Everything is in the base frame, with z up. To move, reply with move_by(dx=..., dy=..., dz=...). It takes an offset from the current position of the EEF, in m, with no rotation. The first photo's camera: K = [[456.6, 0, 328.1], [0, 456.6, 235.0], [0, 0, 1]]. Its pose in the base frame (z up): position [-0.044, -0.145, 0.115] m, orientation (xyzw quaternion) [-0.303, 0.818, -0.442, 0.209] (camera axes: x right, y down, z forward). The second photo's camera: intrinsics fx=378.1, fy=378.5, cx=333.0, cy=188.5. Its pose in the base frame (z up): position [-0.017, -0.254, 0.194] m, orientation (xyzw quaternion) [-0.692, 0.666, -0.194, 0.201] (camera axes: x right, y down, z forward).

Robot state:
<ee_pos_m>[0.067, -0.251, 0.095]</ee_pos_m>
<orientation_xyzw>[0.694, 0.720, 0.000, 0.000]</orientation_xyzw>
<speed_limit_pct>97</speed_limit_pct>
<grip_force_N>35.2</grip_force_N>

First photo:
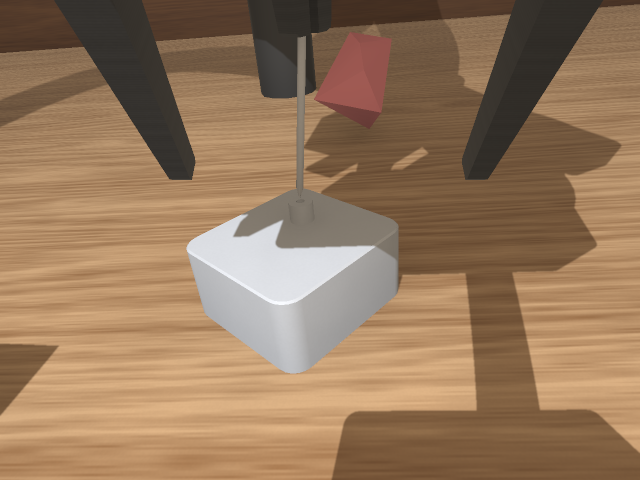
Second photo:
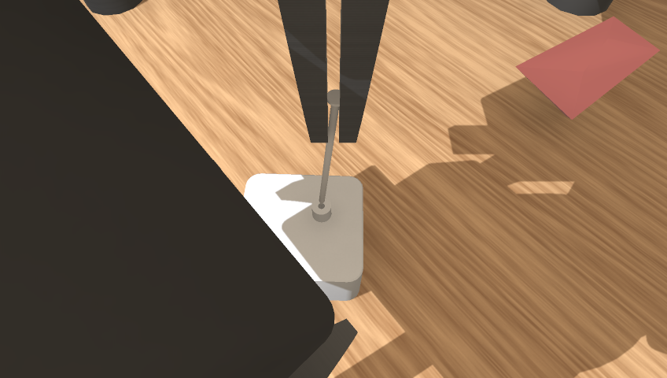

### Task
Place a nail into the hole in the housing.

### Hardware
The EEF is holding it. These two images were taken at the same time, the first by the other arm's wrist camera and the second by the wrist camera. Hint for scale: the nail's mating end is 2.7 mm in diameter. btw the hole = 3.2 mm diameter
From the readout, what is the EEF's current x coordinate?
0.067 m

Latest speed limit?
97%

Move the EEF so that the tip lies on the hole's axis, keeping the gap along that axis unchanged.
move_by(dx=0.000, dy=0.000, dz=0.000)
